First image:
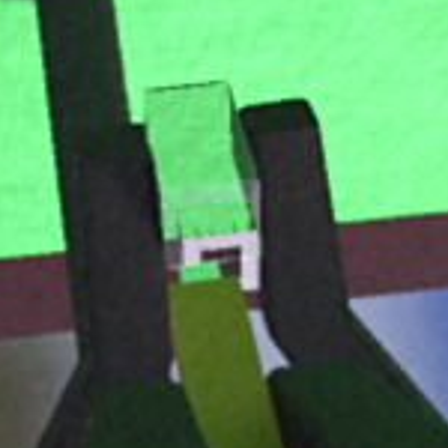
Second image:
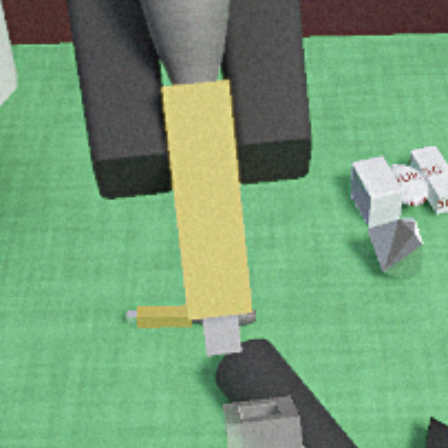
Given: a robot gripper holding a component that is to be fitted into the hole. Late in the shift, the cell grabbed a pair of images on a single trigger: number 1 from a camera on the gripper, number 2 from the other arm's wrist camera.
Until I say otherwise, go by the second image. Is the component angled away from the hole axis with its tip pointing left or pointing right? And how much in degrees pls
0°
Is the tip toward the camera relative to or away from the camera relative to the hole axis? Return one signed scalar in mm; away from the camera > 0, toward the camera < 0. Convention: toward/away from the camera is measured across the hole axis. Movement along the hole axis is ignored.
3.7
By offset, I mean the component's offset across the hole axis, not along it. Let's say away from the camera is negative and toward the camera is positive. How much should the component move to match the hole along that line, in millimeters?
+3.7 mm
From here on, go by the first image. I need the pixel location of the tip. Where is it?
(198, 277)
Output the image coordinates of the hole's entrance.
(221, 264)
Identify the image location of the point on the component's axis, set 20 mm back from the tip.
(228, 417)
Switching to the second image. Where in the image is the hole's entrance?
(259, 410)
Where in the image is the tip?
(223, 350)
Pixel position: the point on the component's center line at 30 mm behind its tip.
(195, 88)
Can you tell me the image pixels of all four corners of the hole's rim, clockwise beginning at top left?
(240, 407), (276, 402), (280, 413), (242, 417)
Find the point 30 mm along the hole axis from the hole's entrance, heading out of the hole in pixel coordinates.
(232, 144)
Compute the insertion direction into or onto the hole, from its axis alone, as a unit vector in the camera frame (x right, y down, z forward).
[0.10, 0.98, 0.16]
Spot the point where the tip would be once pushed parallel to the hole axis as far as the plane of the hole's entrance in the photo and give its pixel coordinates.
(229, 403)
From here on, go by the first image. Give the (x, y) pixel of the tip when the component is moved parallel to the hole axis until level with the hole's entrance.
(190, 239)
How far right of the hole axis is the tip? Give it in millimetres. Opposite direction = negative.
-2.7
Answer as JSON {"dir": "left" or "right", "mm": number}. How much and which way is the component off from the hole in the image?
{"dir": "left", "mm": 2.7}
